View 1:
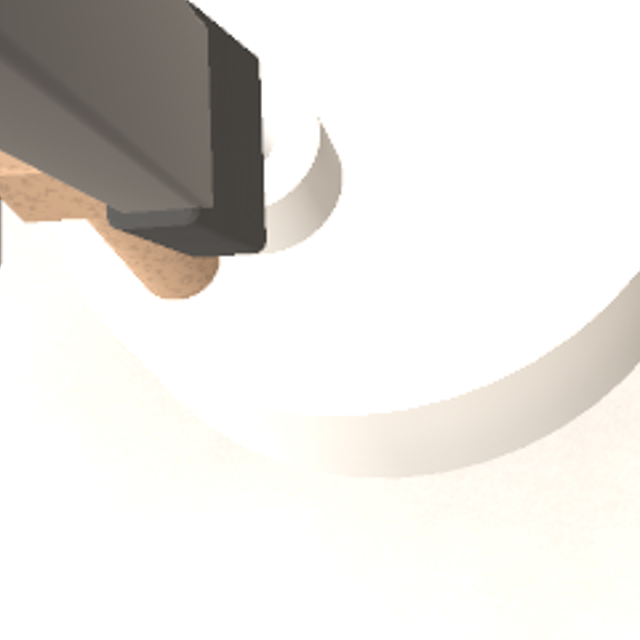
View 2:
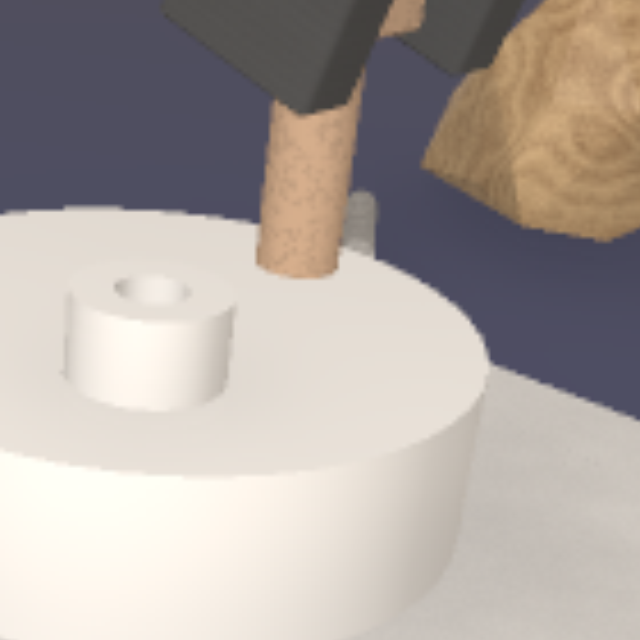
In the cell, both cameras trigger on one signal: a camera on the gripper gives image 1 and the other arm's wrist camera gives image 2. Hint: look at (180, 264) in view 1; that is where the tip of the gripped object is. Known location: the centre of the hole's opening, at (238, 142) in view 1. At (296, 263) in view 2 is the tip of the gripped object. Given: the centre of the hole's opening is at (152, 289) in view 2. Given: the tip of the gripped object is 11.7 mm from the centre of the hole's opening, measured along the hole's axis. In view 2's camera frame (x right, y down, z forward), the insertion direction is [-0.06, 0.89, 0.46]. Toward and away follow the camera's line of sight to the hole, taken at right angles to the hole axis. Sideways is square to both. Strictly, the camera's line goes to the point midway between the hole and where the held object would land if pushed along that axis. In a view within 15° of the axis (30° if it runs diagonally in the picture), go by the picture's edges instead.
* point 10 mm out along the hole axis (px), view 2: (158, 219)
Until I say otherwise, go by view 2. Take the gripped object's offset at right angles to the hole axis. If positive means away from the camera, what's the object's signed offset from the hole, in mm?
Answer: -16.5 mm
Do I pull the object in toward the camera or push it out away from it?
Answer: Push it out away from the camera, 16.5 mm.
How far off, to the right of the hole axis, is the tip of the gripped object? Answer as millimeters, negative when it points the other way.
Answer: 18.1
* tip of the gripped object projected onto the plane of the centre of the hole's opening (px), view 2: (285, 351)
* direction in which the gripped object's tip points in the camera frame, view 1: [0.04, 0.43, 0.90]
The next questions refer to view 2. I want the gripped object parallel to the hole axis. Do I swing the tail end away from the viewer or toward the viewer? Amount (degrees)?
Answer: 0°
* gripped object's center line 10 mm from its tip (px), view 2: (306, 185)
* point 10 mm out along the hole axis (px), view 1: (215, 105)
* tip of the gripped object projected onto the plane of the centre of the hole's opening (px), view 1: (211, 302)
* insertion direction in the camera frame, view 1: [0.04, 0.43, 0.90]
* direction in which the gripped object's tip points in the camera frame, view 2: [-0.06, 0.89, 0.46]
